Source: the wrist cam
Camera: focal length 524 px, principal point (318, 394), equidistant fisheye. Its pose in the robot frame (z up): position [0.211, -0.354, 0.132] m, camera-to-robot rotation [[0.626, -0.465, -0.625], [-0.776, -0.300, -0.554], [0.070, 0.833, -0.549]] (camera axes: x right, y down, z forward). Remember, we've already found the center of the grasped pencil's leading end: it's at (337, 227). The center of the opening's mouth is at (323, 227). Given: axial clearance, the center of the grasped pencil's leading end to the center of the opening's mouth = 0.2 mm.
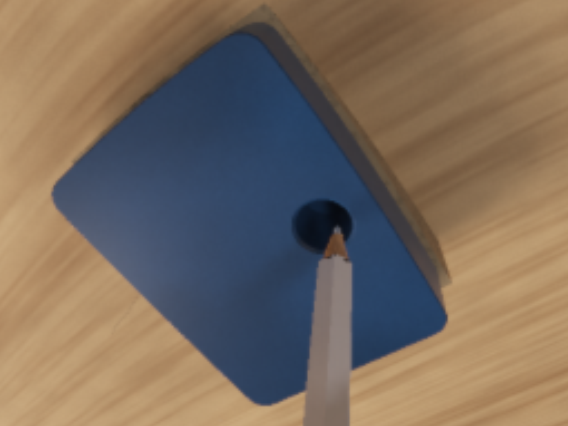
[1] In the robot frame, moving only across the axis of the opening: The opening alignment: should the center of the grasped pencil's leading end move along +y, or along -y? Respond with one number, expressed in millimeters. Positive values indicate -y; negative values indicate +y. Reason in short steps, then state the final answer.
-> Move right ≈ -3.3 mm, along [0.59, -0.80, 0.13]
Move farther from the camera ≈ 0.2 mm, along [-0.81, -0.56, 0.18]
y: -3.3 × -0.8 + 0.2 × -0.56 = 2.5 mm
Answer: -2.5
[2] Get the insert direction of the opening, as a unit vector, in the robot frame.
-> [-0.07, -0.21, -0.97]
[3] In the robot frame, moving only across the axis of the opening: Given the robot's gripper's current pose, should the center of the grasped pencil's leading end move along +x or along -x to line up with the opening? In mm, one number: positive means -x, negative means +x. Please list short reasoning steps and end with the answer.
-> Move right ≈ -3.3 mm, along [0.59, -0.80, 0.13]
Move farther from the camera ≈ 0.2 mm, along [-0.81, -0.56, 0.18]
x: -3.3 × 0.59 + 0.2 × -0.81 = -2.1 mm
Answer: 2.1
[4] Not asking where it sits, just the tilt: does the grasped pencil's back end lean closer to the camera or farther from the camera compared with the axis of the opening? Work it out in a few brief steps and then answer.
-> If it were straight, the grasped pencil would be seen about 28° from end-on
It's seen about 30° from end-on
Its back end leans 30 - 28 = 2° farther from the camera, so its leading end points closer to the camera
Answer: Farther
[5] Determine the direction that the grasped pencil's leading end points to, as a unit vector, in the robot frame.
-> [-0.03, -0.19, -0.98]
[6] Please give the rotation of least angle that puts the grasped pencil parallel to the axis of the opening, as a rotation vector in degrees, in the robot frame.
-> [-2, 2, 0]
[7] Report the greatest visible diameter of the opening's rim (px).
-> 58 px
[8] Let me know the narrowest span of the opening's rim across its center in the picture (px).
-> 50 px
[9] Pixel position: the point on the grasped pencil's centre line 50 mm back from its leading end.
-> (329, 383)
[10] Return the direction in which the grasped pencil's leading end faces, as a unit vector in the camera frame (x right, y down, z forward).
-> [0.06, -0.75, 0.66]
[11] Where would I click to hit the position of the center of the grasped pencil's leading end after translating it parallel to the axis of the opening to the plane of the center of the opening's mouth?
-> (337, 227)
